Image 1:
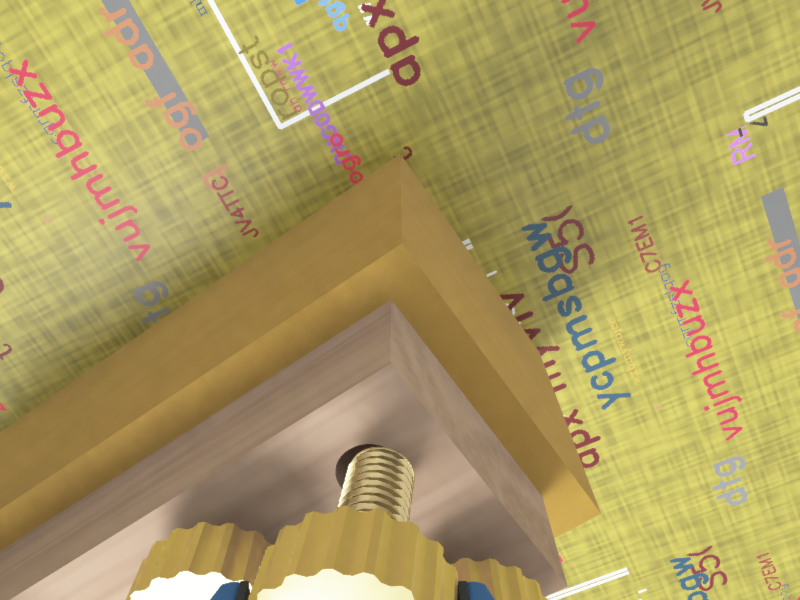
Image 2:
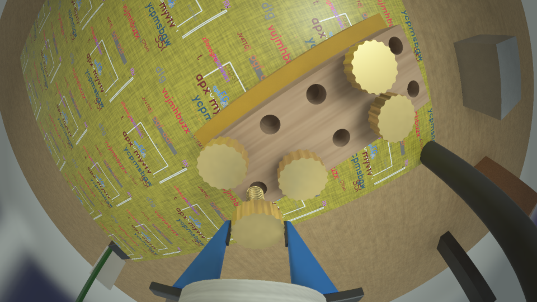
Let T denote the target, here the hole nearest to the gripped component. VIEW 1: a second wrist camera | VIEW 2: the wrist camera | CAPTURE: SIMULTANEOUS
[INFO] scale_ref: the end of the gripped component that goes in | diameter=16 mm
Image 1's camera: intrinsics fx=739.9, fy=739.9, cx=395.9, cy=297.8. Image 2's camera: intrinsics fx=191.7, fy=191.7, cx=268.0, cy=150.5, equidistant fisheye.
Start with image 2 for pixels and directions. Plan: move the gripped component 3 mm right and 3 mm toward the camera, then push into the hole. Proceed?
Not yet. Tilt the gripped component's rear end 6° left, pivoting on its tip. Then make that move, and slide it straight in.
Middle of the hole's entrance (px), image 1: (369, 472)
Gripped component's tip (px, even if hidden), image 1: (381, 472)
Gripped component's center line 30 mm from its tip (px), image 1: (363, 567)
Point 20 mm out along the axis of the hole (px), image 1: (366, 530)
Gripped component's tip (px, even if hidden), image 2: (254, 192)
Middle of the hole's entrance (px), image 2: (258, 188)
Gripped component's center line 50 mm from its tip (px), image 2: (258, 232)
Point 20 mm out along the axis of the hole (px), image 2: (257, 202)
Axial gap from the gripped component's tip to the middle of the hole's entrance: 3 mm
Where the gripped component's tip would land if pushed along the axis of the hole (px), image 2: (255, 190)
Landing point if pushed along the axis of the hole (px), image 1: (381, 464)
